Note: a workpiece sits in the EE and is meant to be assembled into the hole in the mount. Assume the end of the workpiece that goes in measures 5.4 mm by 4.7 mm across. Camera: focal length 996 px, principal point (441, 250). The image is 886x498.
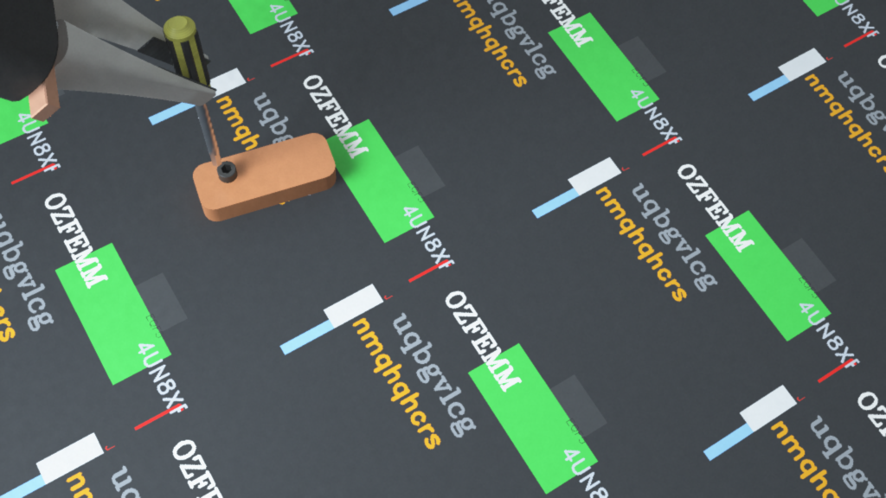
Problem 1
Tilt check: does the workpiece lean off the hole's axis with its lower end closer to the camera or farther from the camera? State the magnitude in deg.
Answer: 6.4° closer
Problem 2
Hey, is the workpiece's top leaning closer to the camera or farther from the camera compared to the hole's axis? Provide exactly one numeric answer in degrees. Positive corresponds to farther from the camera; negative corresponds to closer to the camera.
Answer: 6.4
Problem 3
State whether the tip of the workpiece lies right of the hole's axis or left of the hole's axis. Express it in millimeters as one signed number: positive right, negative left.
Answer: -4
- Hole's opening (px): (226, 168)
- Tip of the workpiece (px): (217, 163)
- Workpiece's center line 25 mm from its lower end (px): (209, 133)
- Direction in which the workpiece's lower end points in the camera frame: [-0.03, 0.51, 0.86]
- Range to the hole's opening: 54.0 cm
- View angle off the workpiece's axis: 36.7°
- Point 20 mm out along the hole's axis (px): (221, 149)
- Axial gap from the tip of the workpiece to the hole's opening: 6 mm
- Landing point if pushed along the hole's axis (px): (218, 168)
